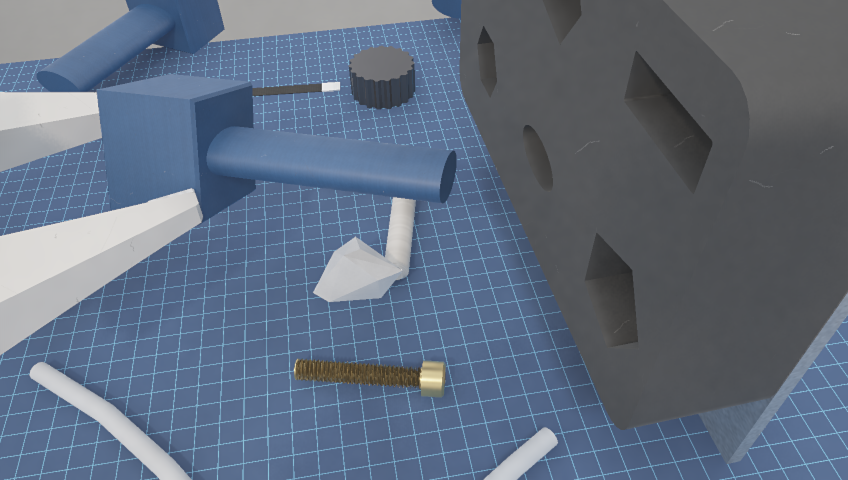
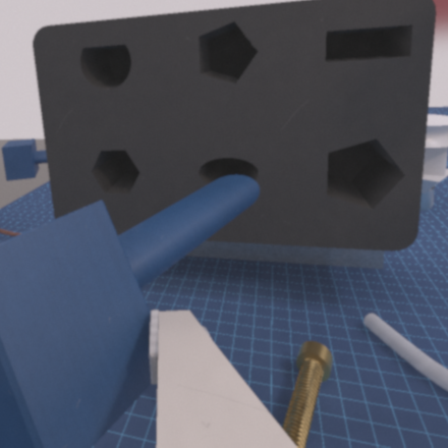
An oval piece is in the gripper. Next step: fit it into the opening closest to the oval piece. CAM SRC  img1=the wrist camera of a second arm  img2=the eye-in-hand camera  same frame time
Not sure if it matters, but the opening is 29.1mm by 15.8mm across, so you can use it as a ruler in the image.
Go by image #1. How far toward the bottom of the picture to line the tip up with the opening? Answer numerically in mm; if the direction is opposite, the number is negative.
-2
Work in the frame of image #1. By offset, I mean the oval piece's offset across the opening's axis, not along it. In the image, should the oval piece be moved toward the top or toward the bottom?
Top
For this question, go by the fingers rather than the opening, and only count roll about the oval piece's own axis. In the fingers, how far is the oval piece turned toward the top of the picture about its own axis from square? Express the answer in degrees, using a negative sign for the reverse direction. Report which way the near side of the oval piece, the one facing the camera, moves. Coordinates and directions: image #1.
26
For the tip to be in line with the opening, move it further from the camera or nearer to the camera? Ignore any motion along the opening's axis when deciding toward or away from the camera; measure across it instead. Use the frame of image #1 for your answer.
further
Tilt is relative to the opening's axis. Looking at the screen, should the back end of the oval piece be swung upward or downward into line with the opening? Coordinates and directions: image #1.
downward
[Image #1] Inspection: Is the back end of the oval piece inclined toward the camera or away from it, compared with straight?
The back end is inclined 20° away from the camera.
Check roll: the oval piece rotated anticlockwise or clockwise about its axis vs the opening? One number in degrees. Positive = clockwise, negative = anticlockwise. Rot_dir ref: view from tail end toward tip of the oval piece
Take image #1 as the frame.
-26
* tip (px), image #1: (448, 176)
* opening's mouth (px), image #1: (537, 157)
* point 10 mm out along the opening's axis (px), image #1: (507, 162)
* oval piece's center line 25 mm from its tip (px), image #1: (372, 167)
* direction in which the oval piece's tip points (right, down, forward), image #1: [0.97, 0.13, -0.19]
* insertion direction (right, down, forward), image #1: [0.98, -0.17, 0.13]
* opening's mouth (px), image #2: (228, 173)
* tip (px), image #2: (229, 194)
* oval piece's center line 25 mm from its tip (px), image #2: (195, 216)
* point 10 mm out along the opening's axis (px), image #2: (226, 179)
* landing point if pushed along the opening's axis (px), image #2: (233, 173)
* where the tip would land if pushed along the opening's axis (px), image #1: (539, 162)
